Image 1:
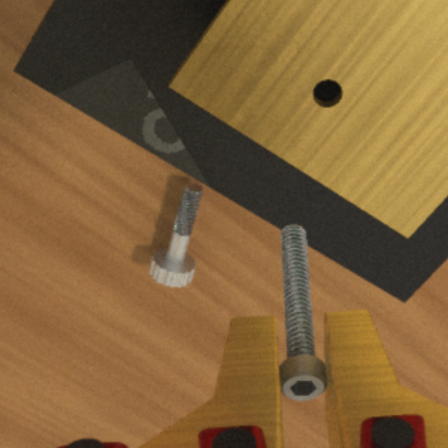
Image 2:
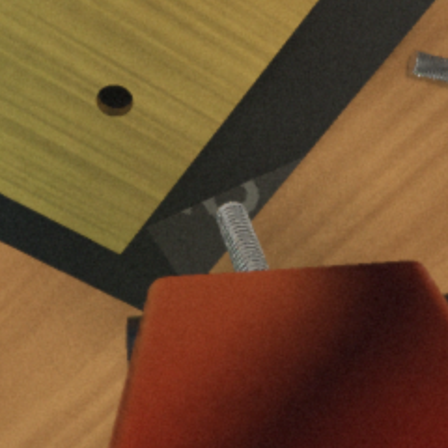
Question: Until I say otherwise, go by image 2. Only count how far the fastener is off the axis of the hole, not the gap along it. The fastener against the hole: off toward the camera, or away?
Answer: away
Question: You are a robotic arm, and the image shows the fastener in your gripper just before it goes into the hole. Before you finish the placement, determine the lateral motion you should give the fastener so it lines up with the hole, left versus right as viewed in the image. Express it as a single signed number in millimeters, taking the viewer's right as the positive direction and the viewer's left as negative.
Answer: -16 mm
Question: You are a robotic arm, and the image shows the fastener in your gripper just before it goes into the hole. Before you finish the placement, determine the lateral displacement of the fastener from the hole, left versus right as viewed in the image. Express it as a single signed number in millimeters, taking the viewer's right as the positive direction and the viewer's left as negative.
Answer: +16 mm
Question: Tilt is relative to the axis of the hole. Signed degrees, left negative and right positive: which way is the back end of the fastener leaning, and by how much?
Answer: +11°
